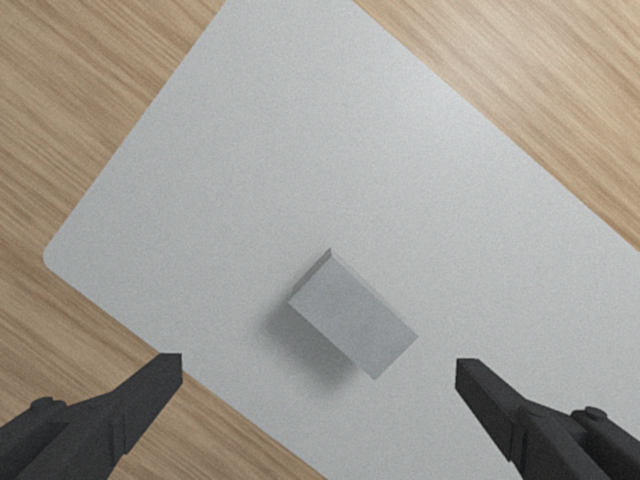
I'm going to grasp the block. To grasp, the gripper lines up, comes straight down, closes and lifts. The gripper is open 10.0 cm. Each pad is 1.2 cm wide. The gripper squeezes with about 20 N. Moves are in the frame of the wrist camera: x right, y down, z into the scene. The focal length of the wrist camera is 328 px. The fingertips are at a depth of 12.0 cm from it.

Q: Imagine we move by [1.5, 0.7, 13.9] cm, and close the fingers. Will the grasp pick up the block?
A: No.

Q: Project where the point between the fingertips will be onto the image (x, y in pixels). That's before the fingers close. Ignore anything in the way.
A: [337, 309]

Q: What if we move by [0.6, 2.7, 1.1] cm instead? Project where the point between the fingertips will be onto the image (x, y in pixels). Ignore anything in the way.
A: [333, 427]

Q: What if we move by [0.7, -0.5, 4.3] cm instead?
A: [332, 326]

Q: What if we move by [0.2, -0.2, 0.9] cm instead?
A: [323, 356]

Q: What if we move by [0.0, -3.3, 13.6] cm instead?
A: [319, 258]
